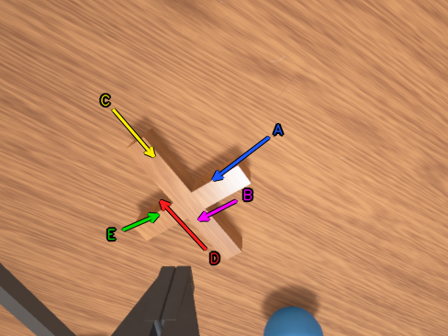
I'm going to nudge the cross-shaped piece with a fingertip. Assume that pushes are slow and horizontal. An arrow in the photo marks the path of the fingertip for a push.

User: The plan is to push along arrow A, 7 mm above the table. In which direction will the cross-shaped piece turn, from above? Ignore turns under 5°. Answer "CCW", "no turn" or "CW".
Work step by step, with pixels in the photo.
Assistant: The push goes from (268, 137) to (214, 179).
In the photo, it goes mostly left.
The center of mass is at (191, 199).
The push's line passes through the center of mass.
Pushing left, through the center of mass, slides it with almost no turn.
Answer: no turn
